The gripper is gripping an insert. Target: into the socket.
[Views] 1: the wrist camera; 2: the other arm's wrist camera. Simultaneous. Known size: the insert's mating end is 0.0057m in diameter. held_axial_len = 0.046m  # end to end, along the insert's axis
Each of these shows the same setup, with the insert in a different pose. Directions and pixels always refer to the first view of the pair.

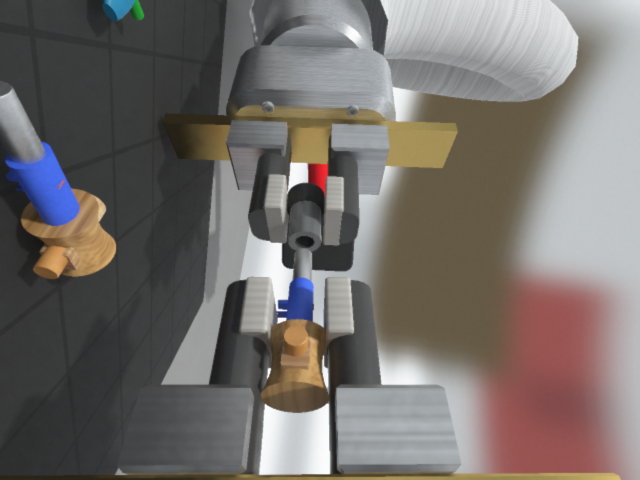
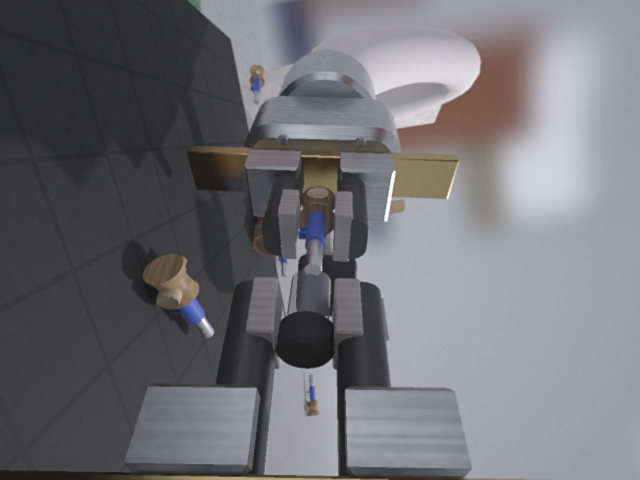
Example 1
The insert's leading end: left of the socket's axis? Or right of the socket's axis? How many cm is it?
0.04 cm left
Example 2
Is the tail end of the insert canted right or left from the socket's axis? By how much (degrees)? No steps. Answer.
1° left
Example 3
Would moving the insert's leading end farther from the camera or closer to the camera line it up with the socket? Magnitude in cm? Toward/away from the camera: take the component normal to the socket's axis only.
0.54 cm farther
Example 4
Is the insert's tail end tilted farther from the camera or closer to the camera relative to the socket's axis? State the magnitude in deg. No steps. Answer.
9° closer
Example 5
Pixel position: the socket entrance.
(304, 242)
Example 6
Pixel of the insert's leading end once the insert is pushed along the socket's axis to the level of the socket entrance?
(304, 232)
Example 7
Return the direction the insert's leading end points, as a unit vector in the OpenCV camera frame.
[0.01, -0.67, 0.75]

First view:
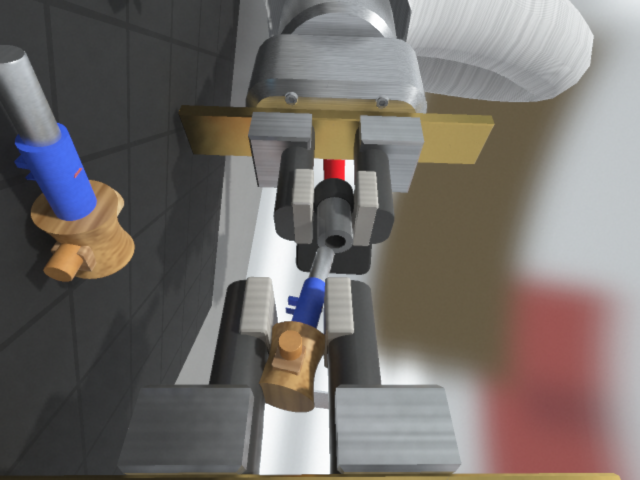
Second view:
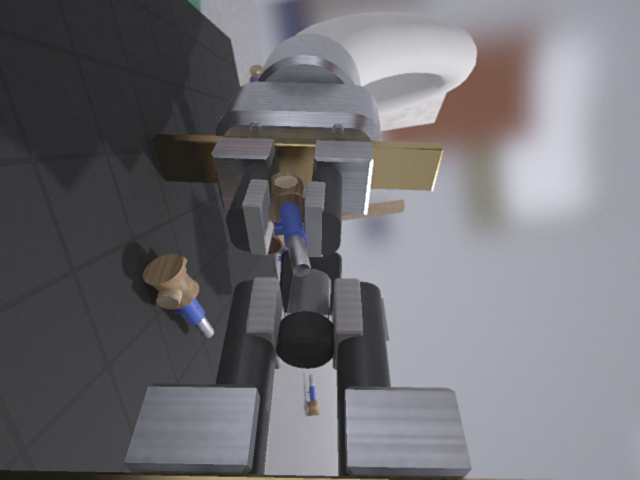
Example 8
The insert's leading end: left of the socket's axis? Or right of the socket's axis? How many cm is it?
0.31 cm left
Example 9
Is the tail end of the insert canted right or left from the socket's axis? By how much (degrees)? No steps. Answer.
13° left
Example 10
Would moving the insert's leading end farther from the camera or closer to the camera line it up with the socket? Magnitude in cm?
0.09 cm closer
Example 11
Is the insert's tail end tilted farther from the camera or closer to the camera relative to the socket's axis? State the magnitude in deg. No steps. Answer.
4° closer
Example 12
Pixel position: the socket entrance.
(335, 242)
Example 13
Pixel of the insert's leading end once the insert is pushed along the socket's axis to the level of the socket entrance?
(325, 244)
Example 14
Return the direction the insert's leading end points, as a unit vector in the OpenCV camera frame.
[0.23, -0.70, 0.67]

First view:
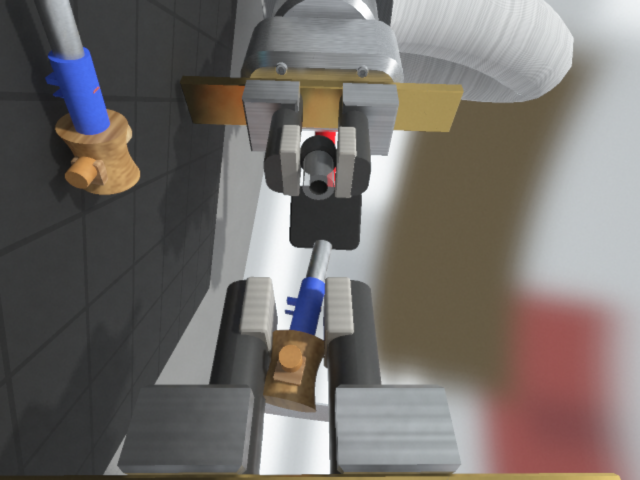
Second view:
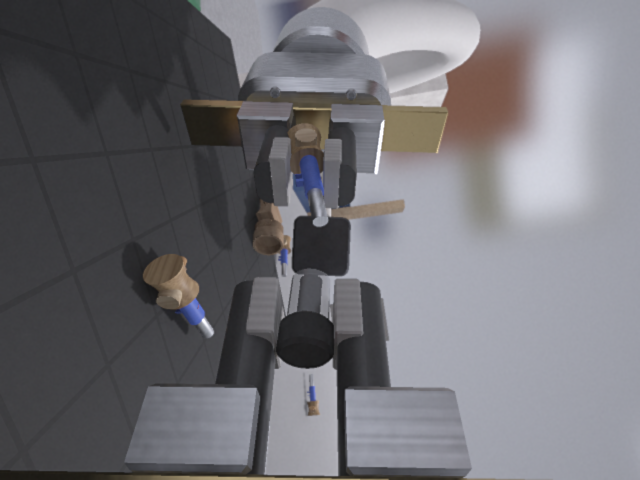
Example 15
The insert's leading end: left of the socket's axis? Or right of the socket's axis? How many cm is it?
0.14 cm right
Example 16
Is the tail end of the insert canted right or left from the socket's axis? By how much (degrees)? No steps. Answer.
12° left
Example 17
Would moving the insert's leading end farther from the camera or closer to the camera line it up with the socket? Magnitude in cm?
0.06 cm closer
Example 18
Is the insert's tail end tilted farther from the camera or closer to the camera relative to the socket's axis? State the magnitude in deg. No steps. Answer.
9° farther
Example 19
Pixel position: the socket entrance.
(318, 187)
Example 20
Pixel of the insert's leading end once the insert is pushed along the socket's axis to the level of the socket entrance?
(322, 189)
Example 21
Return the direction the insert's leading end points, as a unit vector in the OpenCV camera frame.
[0.20, -0.82, 0.53]
